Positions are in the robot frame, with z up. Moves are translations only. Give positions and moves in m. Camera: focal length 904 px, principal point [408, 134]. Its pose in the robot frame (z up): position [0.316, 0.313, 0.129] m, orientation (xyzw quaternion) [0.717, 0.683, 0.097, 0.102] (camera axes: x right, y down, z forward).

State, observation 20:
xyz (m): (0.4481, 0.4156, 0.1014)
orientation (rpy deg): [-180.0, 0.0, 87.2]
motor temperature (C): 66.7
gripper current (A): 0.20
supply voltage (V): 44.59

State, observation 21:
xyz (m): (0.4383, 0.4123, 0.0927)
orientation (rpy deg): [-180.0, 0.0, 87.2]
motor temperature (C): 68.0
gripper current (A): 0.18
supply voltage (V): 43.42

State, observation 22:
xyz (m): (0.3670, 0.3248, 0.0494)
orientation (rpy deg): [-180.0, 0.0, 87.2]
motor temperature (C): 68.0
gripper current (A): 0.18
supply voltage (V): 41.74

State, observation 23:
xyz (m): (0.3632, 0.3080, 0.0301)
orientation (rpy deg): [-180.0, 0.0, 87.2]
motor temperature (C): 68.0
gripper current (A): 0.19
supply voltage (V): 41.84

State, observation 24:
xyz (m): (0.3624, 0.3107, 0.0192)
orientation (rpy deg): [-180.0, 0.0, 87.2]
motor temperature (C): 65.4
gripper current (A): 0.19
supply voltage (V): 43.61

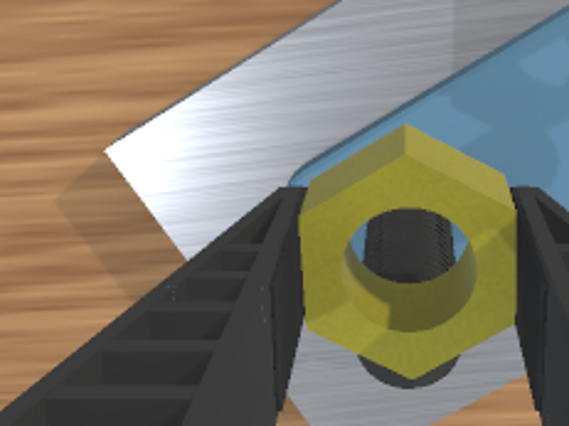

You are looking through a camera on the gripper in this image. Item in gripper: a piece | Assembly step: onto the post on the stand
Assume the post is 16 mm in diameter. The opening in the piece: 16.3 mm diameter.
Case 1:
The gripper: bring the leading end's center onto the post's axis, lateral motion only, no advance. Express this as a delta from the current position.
(0.0179, -0.0009, 0.0000)
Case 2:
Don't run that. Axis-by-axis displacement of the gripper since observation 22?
(-0.0046, -0.0141, -0.0302)
